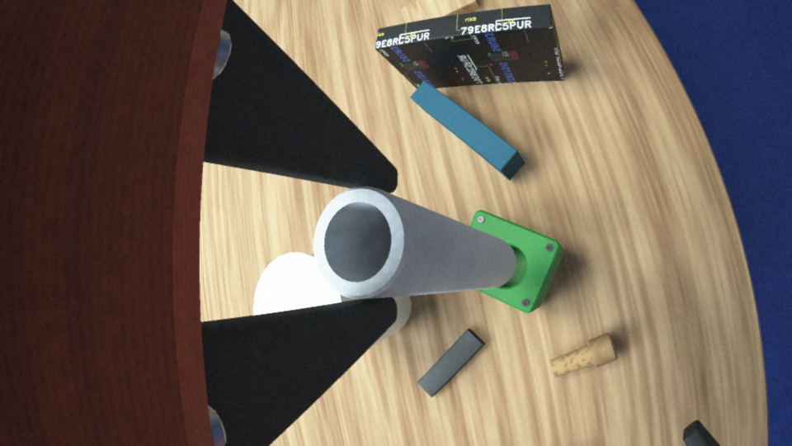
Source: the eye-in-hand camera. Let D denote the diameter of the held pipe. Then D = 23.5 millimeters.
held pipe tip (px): (491,262)
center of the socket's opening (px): (505,266)
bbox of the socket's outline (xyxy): [485, 244, 527, 287]
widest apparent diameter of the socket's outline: 43 px
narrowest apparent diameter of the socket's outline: 42 px
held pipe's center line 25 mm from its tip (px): (476,260)
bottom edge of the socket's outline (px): (506,287)
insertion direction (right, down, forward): [0.46, 0.13, 0.88]
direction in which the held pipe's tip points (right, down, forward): [0.47, 0.13, 0.88]
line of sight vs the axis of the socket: 12 deg
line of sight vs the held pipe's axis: 14 deg
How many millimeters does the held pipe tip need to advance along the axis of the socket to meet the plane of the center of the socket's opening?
Unclear from nearly end-on: probably 25 to 49 mm. A look from the side would help.
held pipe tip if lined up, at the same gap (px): (487,263)
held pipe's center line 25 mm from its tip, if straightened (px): (477,260)
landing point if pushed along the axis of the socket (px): (509,265)
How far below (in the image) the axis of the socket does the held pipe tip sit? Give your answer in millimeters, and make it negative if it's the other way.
0
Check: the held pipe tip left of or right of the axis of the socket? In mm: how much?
2 mm right
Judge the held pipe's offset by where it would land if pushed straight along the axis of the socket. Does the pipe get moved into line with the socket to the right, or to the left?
left
